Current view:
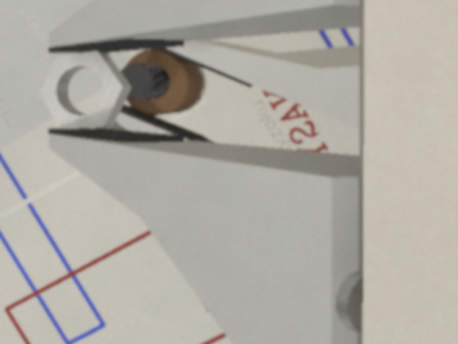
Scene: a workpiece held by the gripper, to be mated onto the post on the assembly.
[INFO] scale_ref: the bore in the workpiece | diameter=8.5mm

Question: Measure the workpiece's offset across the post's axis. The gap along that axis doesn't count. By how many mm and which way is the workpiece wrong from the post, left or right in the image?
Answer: 1.3 mm left

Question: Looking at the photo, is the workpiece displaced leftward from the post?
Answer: Yes

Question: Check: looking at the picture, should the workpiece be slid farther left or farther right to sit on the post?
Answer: Farther right

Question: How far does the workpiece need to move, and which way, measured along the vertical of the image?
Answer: 2.0 mm toward the top
